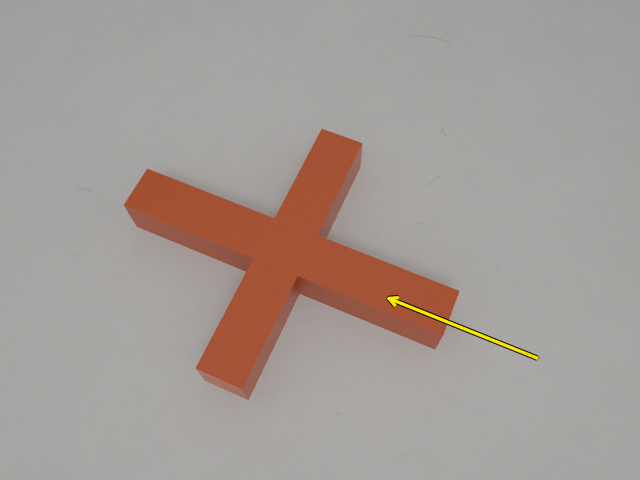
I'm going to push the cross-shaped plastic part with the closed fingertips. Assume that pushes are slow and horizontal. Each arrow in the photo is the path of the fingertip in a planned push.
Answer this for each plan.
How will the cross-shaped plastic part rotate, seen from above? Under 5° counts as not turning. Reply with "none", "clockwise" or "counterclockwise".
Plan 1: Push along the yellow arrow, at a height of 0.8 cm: none
